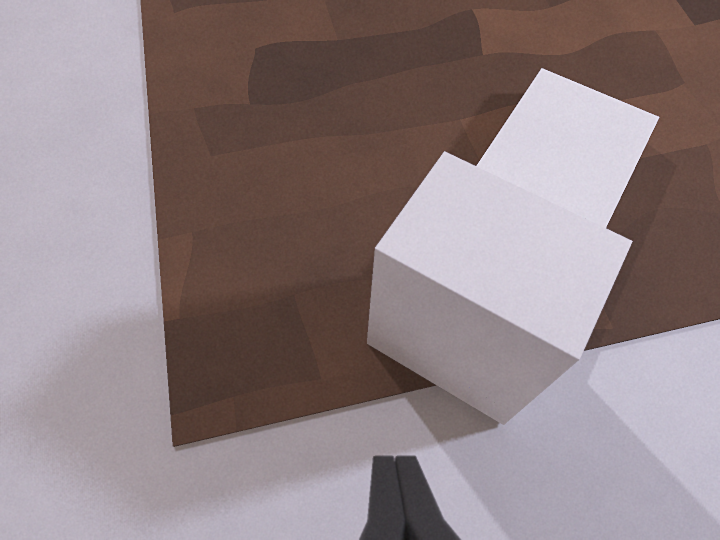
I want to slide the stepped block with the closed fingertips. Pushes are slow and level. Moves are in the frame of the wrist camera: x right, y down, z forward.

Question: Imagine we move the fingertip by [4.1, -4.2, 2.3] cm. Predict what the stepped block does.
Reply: It slides, and turns counterclockwise by about 10° (seen from above).

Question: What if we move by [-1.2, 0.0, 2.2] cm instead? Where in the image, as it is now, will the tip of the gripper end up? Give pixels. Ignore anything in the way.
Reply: [343, 456]

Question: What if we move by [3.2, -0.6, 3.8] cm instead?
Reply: [496, 417]

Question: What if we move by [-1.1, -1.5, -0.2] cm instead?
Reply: [343, 424]

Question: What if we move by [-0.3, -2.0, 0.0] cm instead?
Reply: [380, 398]

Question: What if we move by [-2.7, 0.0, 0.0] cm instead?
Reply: [271, 491]
